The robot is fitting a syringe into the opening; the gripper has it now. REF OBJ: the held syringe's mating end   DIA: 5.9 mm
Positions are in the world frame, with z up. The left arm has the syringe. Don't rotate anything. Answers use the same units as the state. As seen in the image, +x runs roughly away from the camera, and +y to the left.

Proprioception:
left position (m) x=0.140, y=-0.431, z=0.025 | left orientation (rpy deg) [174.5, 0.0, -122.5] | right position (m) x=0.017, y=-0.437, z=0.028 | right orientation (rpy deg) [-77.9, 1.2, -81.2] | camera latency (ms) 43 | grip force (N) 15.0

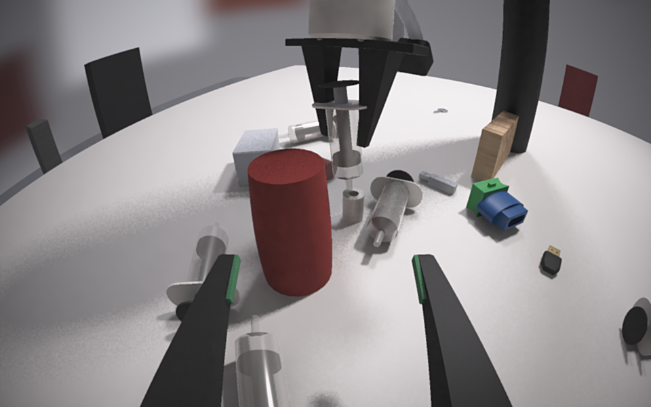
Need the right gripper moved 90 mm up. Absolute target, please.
x=0.017, y=-0.437, z=0.118
